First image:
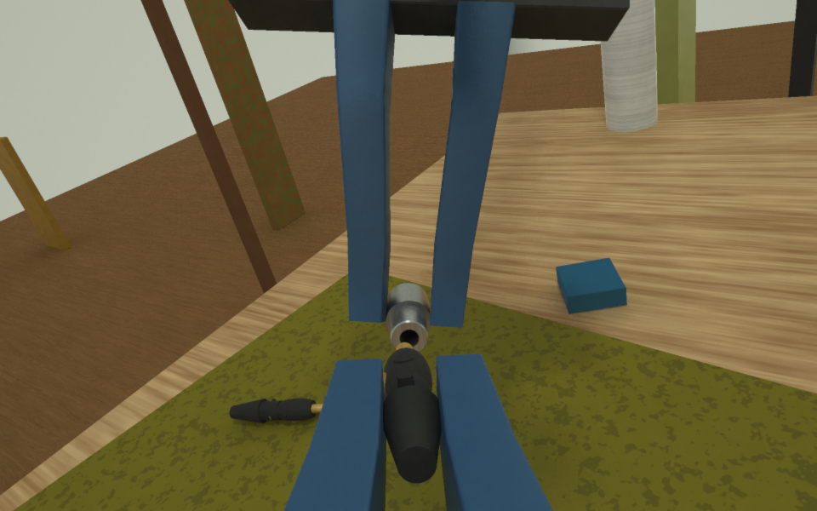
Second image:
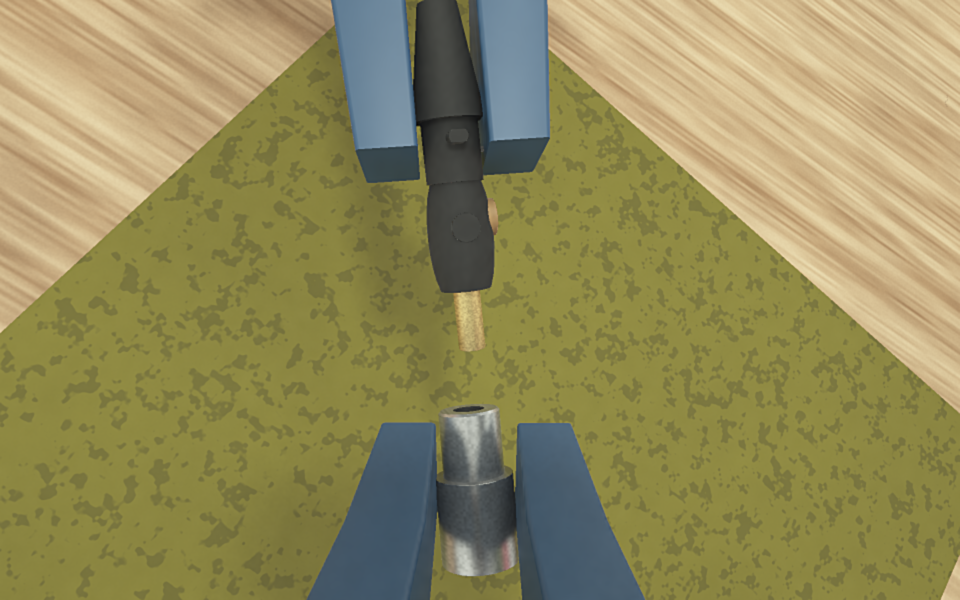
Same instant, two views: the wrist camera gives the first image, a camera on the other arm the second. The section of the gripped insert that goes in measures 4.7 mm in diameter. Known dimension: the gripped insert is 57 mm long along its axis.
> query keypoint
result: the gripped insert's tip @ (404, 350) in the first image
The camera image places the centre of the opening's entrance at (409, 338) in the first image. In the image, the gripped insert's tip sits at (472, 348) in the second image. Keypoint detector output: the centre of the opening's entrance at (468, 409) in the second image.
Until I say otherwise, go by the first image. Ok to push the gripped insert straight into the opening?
No. Tilt the gripped insert's back end 8° away from the camera, pivoting on its tip. Shift the gripped insert 1 mm right and 2 mm away from the camera. Then guide it straight in.
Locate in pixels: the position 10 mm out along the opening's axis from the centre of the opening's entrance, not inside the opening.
(410, 355)
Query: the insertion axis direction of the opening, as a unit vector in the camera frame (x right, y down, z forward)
[-0.02, -0.30, 0.95]
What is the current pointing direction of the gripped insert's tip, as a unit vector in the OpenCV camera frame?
[-0.04, -0.16, 0.99]
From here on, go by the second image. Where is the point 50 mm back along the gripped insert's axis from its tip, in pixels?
(441, 50)
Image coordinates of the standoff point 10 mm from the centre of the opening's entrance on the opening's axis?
(463, 353)
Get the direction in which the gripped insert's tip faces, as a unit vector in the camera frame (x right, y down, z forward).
[0.10, 0.98, 0.15]
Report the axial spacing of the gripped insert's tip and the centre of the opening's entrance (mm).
11 mm
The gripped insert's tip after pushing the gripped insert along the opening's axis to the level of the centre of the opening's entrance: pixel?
(477, 410)
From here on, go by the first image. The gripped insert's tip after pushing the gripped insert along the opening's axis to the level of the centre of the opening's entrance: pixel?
(404, 332)
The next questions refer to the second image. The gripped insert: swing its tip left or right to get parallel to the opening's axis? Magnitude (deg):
left, 1°
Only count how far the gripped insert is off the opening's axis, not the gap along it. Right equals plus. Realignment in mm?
-2 mm
